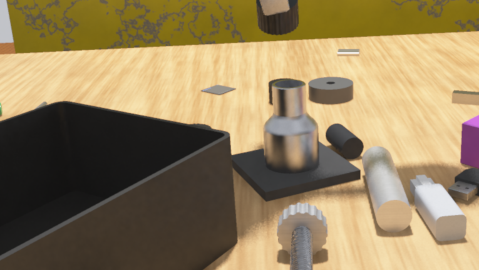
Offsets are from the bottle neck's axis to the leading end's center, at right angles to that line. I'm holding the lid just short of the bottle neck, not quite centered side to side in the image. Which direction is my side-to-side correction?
Rightward.
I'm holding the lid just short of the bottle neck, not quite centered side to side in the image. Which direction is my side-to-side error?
Leftward.
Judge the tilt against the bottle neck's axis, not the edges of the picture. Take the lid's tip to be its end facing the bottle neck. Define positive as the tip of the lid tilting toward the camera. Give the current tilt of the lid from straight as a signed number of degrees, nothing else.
-22
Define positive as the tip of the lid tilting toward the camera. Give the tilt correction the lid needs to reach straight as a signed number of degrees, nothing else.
22
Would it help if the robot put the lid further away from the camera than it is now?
No
